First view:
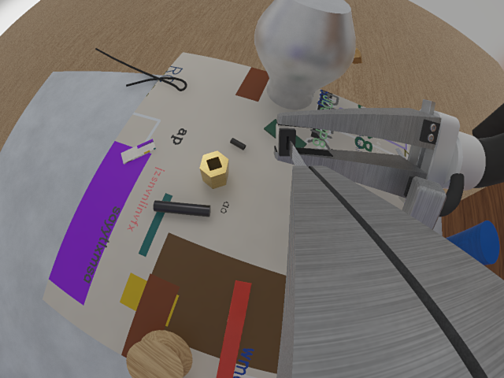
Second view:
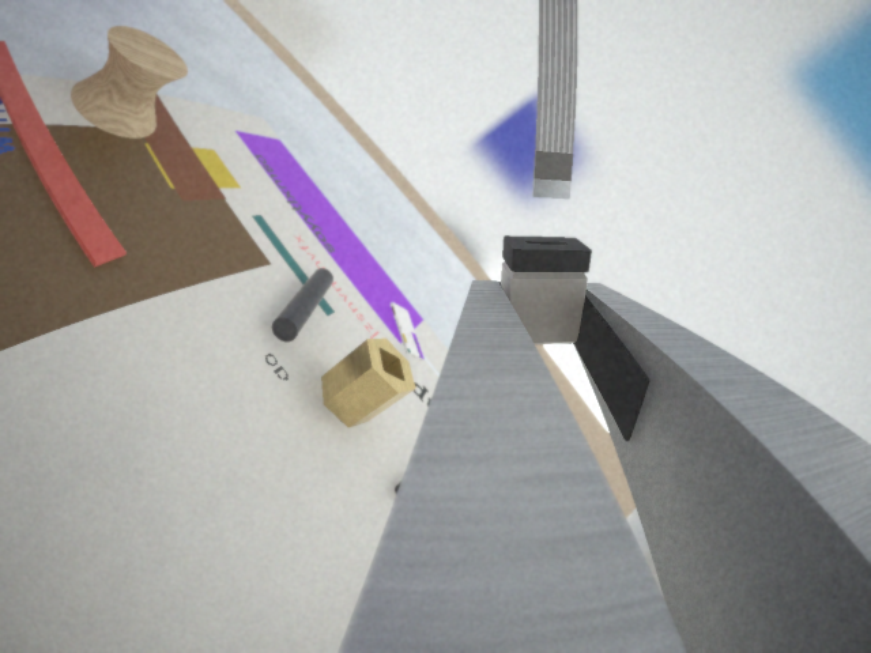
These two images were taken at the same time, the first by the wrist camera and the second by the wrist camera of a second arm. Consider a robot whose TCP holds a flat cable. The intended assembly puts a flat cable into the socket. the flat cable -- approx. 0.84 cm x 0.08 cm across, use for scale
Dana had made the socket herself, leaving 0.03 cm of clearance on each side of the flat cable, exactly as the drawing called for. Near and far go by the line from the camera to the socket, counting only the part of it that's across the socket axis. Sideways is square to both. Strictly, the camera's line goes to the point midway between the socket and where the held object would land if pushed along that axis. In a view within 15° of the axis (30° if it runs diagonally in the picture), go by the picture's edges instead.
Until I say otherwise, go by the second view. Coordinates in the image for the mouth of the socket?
(547, 242)
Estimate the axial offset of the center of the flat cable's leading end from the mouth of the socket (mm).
10.2
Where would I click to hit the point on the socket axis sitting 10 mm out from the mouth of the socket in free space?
(551, 198)
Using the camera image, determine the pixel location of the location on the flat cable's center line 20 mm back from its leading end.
(556, 105)
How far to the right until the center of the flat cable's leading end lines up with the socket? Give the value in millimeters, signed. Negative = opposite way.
0.0
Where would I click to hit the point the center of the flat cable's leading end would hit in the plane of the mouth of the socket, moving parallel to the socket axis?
(547, 242)
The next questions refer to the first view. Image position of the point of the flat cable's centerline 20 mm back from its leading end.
(295, 158)
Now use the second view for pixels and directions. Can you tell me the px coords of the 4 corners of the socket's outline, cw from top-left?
(527, 241), (564, 242), (566, 244), (528, 243)
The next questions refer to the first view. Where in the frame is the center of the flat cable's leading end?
(290, 147)
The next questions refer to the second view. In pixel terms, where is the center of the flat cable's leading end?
(551, 197)
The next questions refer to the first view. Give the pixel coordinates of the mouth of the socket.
(287, 143)
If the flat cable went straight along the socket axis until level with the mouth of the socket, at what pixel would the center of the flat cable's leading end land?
(287, 143)
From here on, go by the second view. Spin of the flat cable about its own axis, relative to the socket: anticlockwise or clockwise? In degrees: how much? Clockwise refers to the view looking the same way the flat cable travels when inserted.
0 deg
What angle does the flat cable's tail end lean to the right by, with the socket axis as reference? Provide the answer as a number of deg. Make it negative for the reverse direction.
0
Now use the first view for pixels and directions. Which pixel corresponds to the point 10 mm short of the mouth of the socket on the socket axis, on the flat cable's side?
(290, 147)
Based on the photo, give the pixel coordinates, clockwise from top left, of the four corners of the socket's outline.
(286, 136), (288, 136), (288, 149), (286, 149)
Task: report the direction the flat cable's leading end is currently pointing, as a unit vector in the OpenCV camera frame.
[-0.01, -0.44, 0.90]
